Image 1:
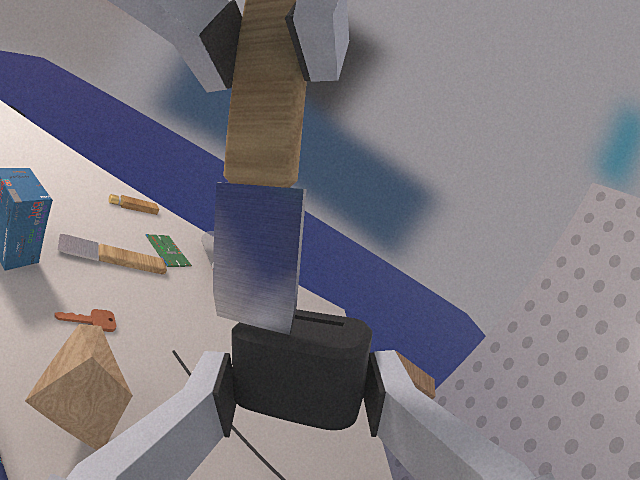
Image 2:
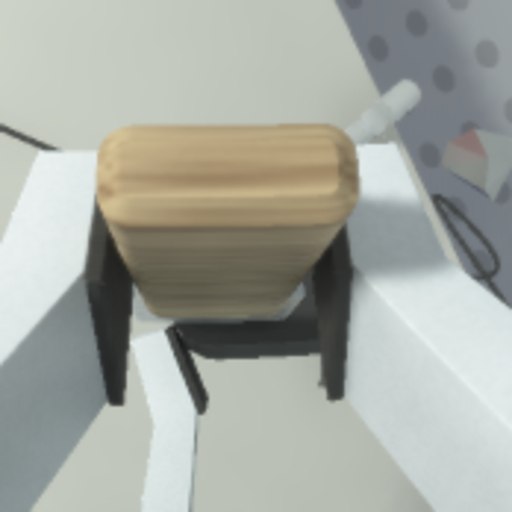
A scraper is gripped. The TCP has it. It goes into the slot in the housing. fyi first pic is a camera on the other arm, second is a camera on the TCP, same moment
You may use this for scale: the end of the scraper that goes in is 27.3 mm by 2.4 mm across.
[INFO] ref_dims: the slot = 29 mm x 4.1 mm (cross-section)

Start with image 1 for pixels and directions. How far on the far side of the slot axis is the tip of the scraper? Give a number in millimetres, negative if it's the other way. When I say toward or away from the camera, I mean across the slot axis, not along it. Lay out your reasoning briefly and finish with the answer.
Image 1: tip at x=252, y=324, slot at x=302, y=317
Image 2: tip at x=211, y=319, slot at x=263, y=237
Let g be the gap along the axis, d the offset away from image 1's camera, and s the offset to the right in image 1
s ≈ -16.5 mm
In image 1 it looks -3.4 mm out along the axis: 0.94 g + 0.35 d + 0.03 s = -3.4
In image 2 it looks -17.2 mm out along the axis: 0.24 g + 0.85 d + 0.46 s = -17.2
Solving: g = 1.3 mm, d = -11.7 mm
Answer: -11.7
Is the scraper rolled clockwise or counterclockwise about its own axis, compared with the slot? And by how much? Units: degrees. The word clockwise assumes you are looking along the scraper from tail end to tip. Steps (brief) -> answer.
Across its tip, its midline runs from x=217, y=315 to x=290, y=334
Matched to the slot, that would run from x=217, y=315 to x=290, y=333
So it's rolled about 1° clockwise
Answer: 1 degree clockwise
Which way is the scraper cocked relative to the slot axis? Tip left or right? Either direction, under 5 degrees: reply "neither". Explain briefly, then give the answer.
Tip at x=252, y=324
50 mm back along its center line: x=261, y=158
If it were straight, that would be at x=258, y=159
The difference has a component of 3.2 px right
At about 3.49 px/mm, that's 3.2 / 3.49 = 0.9 mm
Its tail end leans asin(0.9 / 50) = 1° that way, so its tip points left
Answer: neither
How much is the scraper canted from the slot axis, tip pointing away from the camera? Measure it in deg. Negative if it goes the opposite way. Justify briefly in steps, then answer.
Tip at x=252, y=324
50 mm back along its center line: x=261, y=158
If it were straight, that would be at x=258, y=159
The difference has a component of 1.8 px toward the camera
At about 0.51 px/mm, that's 1.8 / 0.51 = 3.5 mm
Its tail end leans asin(3.5 / 50) = 4° that way, so its tip points away from the camera
Answer: +4
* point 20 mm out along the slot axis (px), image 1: x=306, y=260
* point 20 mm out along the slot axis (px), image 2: x=265, y=212
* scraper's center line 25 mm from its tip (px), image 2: x=212, y=304
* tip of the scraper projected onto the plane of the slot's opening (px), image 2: x=211, y=320
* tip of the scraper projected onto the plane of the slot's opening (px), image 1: x=252, y=328
